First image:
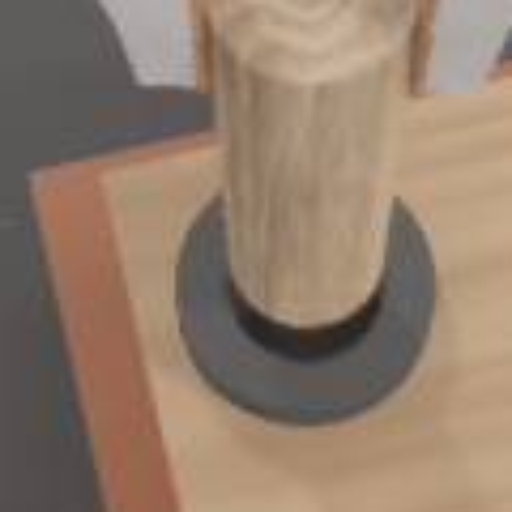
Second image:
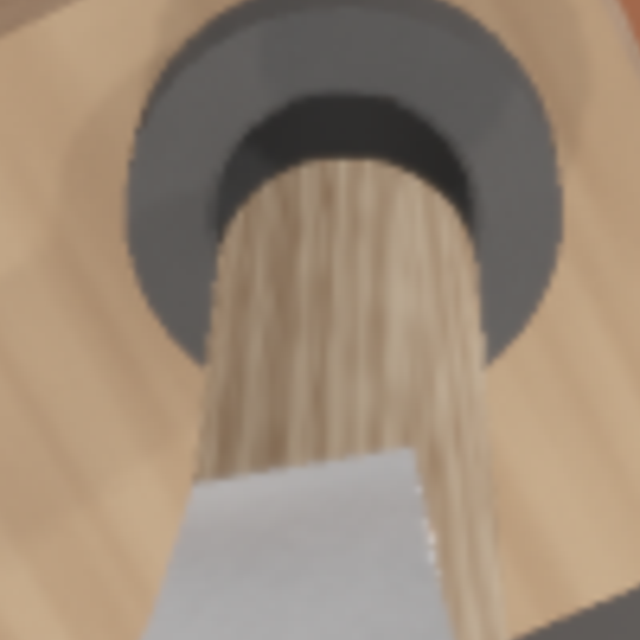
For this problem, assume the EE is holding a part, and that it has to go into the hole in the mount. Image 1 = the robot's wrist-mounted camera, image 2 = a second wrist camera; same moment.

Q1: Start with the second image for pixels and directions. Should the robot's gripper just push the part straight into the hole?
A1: Yes. It's lined up and straight, so guide it straight in.
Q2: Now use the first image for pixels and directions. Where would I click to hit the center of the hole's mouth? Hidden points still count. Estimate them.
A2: (305, 284)
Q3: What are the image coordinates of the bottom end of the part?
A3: (306, 252)
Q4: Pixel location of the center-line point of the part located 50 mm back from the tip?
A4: (310, 94)
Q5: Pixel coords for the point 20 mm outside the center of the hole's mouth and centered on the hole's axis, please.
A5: (306, 235)
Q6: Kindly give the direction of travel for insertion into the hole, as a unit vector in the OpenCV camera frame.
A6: [0.00, 0.23, 0.97]
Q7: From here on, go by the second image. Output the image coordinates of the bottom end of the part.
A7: (346, 280)
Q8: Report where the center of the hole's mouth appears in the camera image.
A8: (343, 218)
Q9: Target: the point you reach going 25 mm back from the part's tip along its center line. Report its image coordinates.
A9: (344, 425)
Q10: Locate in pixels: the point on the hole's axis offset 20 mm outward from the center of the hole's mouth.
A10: (342, 321)
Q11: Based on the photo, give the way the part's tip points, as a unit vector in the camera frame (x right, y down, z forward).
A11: [-0.01, -0.43, 0.90]
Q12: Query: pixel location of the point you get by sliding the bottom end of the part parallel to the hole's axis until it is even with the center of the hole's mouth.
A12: (347, 218)
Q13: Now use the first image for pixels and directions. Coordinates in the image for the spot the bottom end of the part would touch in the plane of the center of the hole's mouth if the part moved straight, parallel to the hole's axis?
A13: (305, 282)
